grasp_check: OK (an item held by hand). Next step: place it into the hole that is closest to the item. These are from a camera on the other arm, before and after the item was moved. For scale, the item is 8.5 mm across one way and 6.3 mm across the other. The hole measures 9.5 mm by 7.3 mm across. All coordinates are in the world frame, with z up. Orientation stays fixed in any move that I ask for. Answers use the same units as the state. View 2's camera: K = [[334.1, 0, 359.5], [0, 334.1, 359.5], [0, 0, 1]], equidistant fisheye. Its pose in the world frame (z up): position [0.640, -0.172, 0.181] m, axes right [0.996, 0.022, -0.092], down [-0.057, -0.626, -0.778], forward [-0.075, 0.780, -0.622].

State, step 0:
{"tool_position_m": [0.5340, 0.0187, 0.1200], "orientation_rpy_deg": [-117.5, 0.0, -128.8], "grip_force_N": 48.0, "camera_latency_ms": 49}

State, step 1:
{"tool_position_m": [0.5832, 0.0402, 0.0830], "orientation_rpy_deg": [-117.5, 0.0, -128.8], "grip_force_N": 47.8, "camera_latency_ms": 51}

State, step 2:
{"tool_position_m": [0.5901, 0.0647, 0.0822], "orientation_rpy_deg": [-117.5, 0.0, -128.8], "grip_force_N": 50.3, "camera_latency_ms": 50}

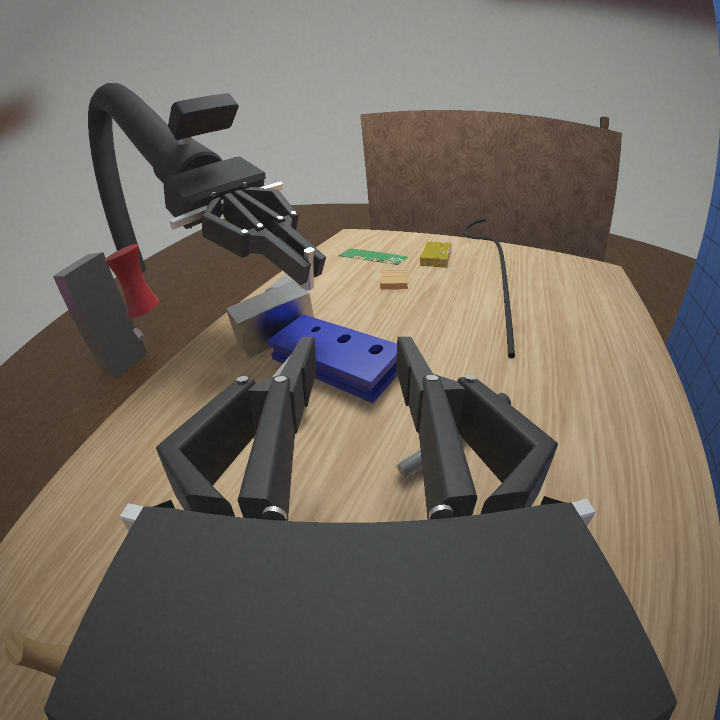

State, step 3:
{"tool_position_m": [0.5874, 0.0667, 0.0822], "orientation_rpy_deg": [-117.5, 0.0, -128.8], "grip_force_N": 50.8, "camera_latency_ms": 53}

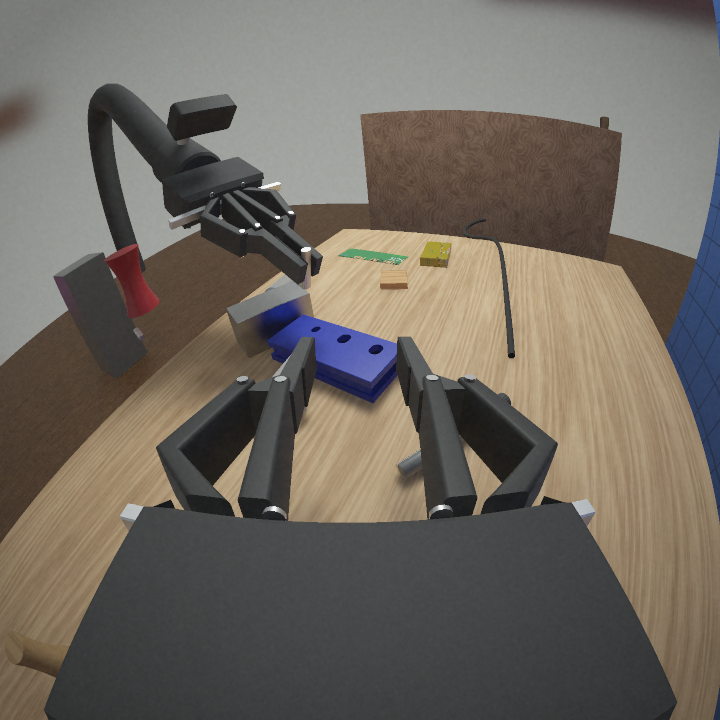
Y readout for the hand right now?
0.0667

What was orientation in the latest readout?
[-117.5, 0.0, -128.8]

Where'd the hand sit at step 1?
[0.5832, 0.0402, 0.0830]
